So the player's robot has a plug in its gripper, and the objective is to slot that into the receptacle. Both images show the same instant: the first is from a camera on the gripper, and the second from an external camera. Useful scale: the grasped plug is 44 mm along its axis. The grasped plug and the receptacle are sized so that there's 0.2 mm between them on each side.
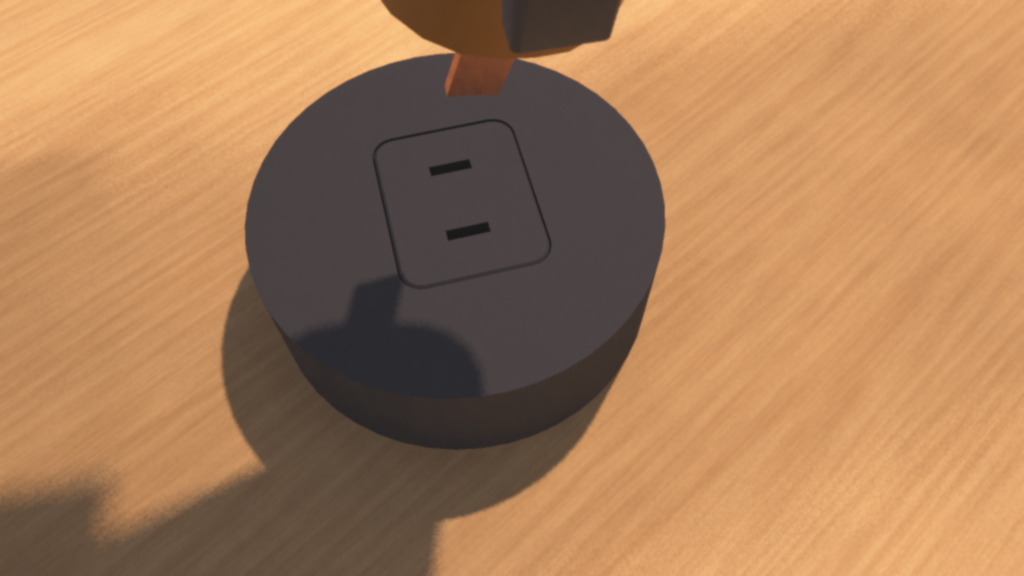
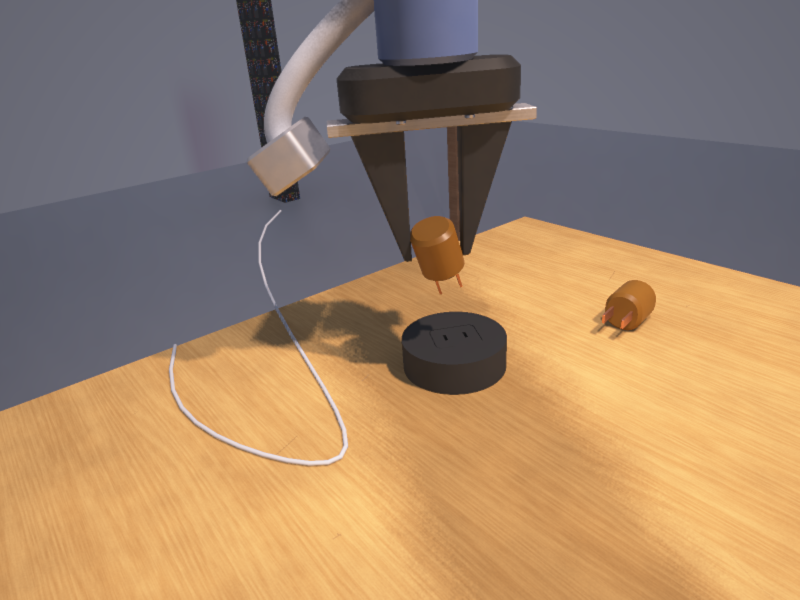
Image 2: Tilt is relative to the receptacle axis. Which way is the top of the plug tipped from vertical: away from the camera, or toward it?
toward

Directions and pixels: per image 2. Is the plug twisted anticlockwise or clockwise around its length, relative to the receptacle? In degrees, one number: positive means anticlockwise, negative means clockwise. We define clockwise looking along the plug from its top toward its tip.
-3

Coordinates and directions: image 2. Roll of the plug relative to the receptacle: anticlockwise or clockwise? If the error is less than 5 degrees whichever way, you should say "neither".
neither

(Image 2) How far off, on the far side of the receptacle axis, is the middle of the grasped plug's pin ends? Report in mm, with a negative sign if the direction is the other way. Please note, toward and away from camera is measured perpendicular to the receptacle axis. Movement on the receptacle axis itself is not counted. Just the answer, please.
-2.6

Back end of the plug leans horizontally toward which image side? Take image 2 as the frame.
Left
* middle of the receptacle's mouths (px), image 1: [459, 198]
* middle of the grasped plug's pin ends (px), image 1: [463, 44]
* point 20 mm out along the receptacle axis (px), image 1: [450, 111]
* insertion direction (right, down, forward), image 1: [0.00, 0.50, 0.86]
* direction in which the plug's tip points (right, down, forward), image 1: [-0.24, 0.28, 0.93]
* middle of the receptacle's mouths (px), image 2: [455, 336]
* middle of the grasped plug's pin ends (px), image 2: [450, 288]
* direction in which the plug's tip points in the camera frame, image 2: [0.30, 0.74, 0.60]
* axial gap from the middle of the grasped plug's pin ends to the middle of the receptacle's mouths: 34.4 mm
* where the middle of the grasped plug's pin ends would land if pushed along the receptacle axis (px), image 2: [451, 338]
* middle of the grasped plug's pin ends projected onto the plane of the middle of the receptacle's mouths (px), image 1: [475, 210]
